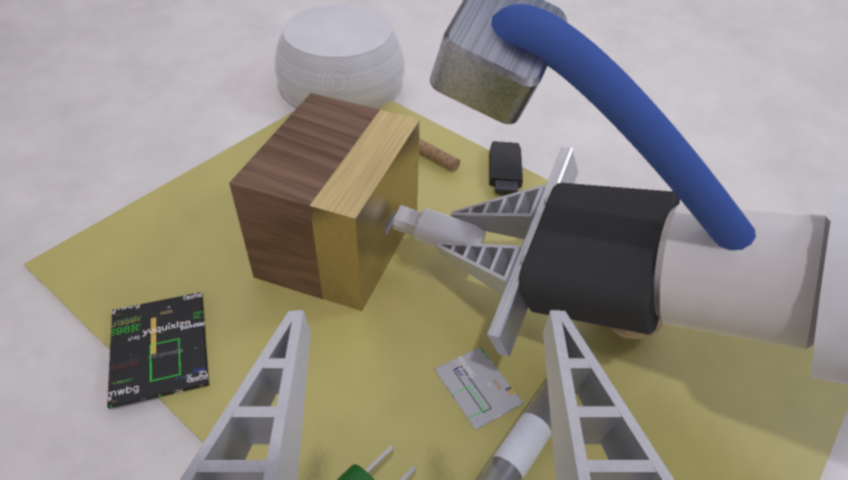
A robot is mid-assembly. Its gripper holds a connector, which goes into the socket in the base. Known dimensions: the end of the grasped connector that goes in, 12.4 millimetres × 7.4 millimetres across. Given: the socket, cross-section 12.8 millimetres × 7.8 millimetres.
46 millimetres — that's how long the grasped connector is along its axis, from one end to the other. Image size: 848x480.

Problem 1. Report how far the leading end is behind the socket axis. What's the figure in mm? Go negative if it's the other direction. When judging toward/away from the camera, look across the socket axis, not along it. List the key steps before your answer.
Leading end at (397, 215), socket at (390, 222)
Gap along the axis ≈ 3.6 mm
Pushed straight in, it lands at (390, 213)
Its miss has a component of 1.8 px toward the viewer
Scale that way ≈ 0.54 px/mm
Offset = 1.8 / 0.54 = 3.3 mm
So: -3.3

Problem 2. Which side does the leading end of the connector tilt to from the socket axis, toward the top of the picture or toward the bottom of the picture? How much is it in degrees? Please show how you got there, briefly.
Leading end at (397, 215)
30 mm back along its center line: (451, 234)
If it were straight, that would be at (452, 230)
The difference has a component of 4.0 px toward the bottom of the picture
At about 1.97 px/mm, that's 4.0 / 1.97 = 2.0 mm
Its rear end leans asin(2.0 / 30) = 4° that way, so its leading end points toward the top of the picture
So: 4 degrees up

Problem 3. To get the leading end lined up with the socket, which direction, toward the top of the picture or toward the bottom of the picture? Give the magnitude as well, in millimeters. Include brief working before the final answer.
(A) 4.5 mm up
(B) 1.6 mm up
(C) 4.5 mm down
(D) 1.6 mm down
Leading end at (397, 215), socket at (390, 222)
Gap along the axis ≈ 3.6 mm
Pushed straight in, it lands at (390, 213)
Its miss has a component of 8.6 px toward the top of the picture
Scale that way ≈ 1.91 px/mm
Offset = 8.6 / 1.91 = 4.5 mm
So: C

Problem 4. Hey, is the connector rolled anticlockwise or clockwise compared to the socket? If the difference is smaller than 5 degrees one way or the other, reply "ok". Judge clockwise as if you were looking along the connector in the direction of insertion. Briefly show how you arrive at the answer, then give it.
Across its leading end, its midline runs from (392, 225) to (402, 206)
Matched to the socket, that would run from (392, 223) to (402, 208)
So it's rolled about 14° anticlockwise
So: anticlockwise
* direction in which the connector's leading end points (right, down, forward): [-0.92, -0.33, 0.20]
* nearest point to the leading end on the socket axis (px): (396, 224)
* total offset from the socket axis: 5.6 mm
